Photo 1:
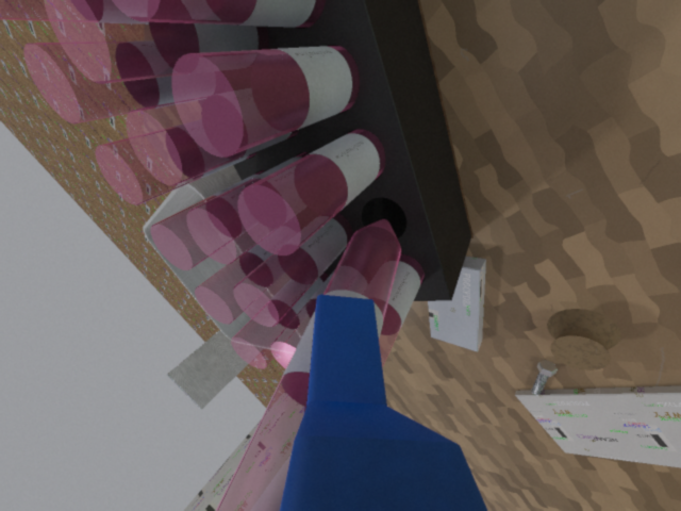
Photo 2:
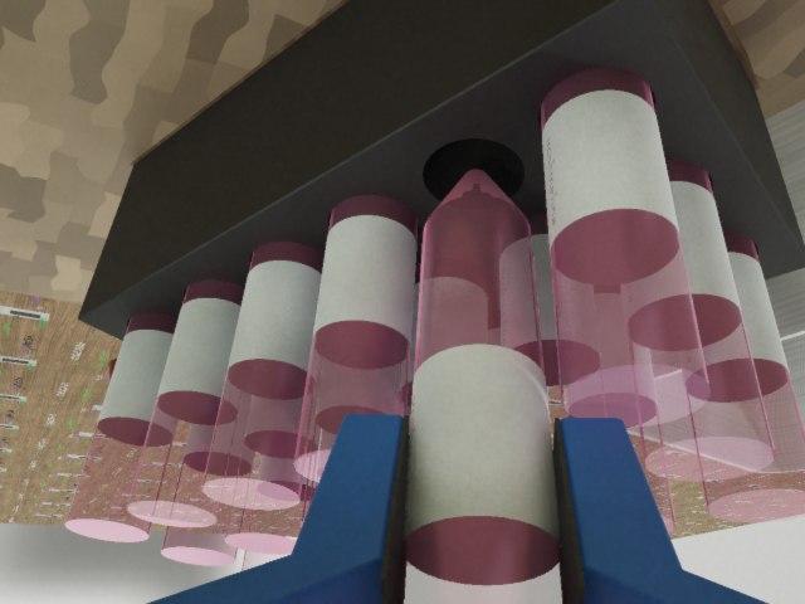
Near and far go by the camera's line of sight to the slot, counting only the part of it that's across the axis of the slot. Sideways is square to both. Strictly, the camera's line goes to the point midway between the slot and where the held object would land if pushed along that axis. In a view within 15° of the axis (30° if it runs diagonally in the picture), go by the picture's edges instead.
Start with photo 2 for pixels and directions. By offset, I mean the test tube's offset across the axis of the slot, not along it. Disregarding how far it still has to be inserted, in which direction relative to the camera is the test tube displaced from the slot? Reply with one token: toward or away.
toward

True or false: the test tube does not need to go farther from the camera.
False

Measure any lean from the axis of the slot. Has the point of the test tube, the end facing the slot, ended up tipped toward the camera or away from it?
Away from it

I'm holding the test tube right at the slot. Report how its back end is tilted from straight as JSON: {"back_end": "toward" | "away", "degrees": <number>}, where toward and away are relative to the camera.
{"back_end": "toward", "degrees": 10}
